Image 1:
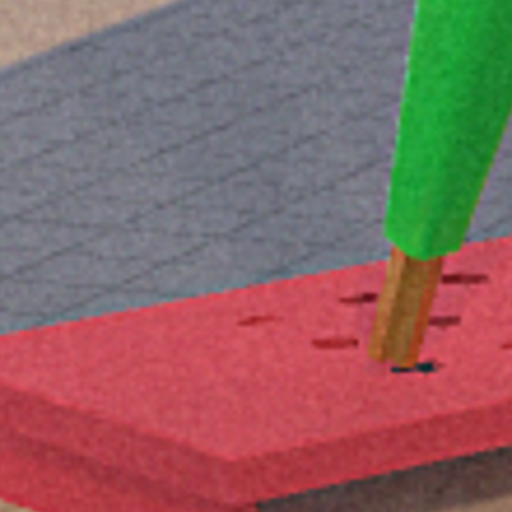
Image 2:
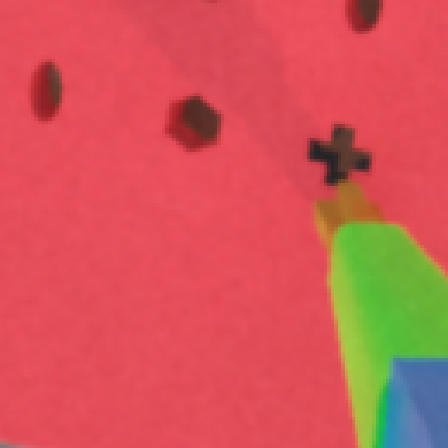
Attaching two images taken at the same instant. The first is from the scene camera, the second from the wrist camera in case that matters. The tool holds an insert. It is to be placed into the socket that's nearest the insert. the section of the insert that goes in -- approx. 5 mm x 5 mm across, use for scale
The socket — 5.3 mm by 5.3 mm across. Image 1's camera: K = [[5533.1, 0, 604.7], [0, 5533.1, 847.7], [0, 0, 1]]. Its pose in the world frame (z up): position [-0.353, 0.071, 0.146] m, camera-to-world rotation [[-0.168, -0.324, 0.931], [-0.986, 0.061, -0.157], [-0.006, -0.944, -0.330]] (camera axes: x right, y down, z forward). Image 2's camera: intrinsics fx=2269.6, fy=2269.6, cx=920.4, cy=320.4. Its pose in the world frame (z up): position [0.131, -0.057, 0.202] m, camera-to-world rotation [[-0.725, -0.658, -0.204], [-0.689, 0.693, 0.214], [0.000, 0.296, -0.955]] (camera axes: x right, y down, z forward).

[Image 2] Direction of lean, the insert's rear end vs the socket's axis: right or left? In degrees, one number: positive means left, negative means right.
-22
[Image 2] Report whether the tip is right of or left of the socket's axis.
right
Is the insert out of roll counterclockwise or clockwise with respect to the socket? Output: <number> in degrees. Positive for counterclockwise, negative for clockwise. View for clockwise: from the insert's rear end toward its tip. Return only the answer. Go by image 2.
+3
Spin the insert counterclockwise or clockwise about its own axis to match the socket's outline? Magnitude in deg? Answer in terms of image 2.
clockwise, 3 degrees
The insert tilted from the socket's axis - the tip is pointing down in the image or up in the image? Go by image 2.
up
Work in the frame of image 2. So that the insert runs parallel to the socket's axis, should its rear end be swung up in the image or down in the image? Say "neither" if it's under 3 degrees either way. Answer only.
up
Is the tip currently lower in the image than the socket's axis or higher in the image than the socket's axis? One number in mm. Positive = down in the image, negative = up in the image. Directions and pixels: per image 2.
+4.0
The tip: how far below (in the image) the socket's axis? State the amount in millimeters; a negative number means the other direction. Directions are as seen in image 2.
+4.0
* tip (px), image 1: (392, 353)
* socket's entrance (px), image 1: (415, 366)
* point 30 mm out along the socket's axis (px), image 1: (409, 42)
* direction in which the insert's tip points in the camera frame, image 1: [-0.24, 0.77, 0.59]
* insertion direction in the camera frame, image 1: [0.01, 0.94, 0.33]
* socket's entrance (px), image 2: (339, 156)
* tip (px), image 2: (344, 209)
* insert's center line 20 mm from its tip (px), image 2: (386, 296)
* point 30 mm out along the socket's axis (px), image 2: (233, 254)
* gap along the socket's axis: 2.2 mm
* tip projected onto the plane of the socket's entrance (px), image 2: (350, 203)
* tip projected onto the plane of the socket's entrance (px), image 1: (393, 376)
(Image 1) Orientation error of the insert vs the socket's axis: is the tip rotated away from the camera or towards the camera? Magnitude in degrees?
away, 18 degrees
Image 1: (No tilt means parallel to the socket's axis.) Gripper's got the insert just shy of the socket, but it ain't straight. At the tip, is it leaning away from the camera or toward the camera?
Away
